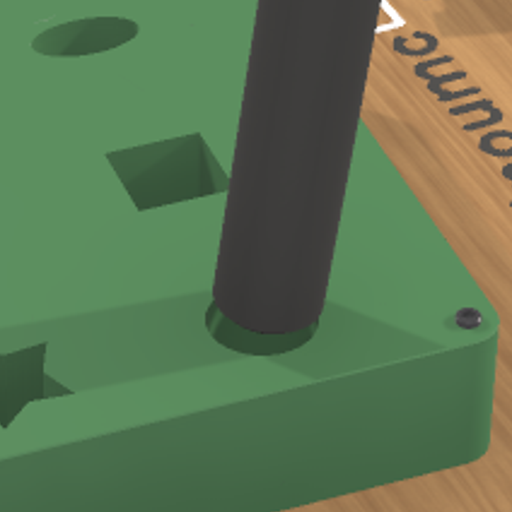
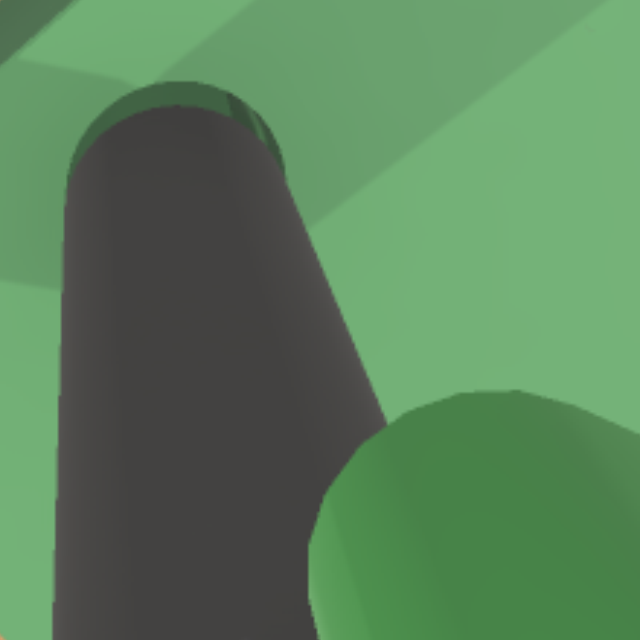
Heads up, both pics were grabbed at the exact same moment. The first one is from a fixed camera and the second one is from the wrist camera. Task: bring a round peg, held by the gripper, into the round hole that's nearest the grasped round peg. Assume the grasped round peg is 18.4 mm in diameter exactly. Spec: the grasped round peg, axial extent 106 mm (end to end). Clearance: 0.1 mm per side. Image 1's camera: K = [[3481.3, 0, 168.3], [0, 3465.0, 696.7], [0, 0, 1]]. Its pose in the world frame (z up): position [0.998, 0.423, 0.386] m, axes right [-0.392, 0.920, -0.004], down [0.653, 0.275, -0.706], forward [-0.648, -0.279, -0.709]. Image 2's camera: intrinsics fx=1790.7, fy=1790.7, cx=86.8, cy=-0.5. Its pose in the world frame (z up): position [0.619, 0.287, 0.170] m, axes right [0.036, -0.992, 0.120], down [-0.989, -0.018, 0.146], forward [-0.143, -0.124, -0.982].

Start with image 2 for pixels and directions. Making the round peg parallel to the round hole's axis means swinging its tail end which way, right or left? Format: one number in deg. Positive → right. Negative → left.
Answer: 7

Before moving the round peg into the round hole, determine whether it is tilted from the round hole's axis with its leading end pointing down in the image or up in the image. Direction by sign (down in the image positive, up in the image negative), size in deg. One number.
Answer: -1

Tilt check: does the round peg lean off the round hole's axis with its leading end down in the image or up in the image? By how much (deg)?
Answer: Up, 1°

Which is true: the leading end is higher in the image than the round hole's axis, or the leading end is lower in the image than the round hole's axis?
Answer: Lower
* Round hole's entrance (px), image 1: x=261, y=319
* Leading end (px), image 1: x=266, y=305
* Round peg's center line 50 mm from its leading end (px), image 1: x=310, y=54
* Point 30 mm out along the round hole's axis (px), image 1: x=264, y=170
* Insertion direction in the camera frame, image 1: [0.00, 0.71, 0.71]
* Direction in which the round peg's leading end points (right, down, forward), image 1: [-0.11, 0.69, 0.72]
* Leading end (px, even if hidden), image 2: x=176, y=209
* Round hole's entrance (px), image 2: x=176, y=190
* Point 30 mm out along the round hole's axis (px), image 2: x=252, y=303
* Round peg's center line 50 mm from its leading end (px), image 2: x=225, y=472
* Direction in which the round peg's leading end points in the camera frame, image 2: [0.00, -0.17, 0.99]
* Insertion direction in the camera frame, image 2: [-0.12, -0.15, 0.98]
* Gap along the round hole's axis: 2.4 mm
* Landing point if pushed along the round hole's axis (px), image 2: x=171, y=201
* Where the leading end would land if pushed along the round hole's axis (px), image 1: x=266, y=316

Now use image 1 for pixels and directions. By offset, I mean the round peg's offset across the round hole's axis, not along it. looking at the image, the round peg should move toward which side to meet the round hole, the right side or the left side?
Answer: the left side

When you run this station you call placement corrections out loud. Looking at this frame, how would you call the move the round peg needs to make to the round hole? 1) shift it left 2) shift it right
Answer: 1
